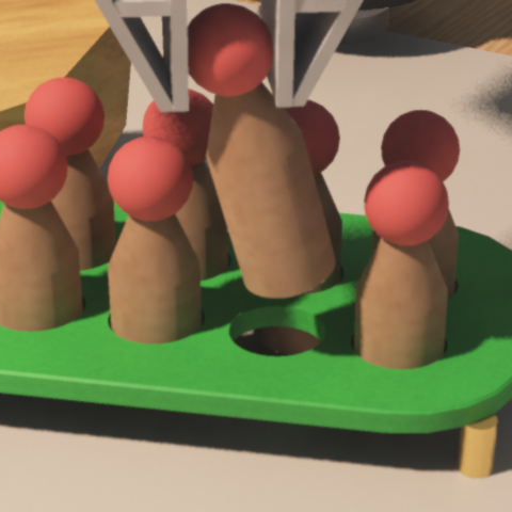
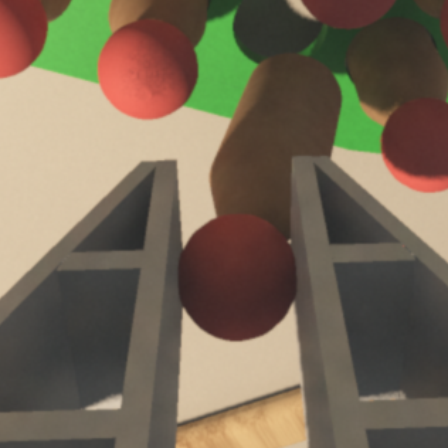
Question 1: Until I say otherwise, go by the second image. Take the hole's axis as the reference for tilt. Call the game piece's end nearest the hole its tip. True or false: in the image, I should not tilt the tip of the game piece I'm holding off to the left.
False

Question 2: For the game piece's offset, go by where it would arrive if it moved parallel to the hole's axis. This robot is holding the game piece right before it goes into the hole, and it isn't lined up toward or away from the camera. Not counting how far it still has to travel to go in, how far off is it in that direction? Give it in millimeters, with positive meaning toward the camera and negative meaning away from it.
-4.5 mm

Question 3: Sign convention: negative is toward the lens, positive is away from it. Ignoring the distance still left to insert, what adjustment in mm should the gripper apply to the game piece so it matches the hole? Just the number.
-4.5

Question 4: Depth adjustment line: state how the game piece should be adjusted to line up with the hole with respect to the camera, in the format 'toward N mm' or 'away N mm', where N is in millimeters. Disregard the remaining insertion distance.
toward 4.5 mm
